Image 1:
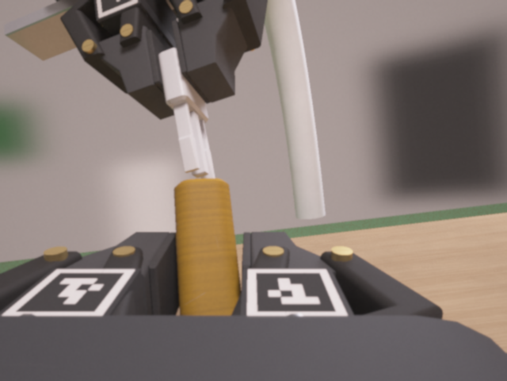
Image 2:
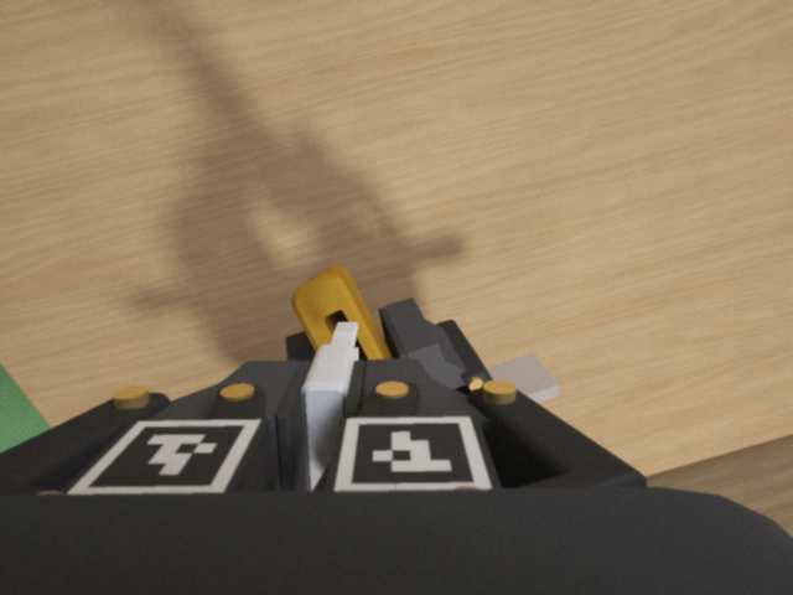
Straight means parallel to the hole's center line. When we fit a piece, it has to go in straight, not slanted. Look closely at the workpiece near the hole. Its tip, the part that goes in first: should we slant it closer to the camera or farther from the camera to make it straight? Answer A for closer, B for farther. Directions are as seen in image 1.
A
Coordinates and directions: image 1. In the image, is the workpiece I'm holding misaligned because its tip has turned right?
Yes
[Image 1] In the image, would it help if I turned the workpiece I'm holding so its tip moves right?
No
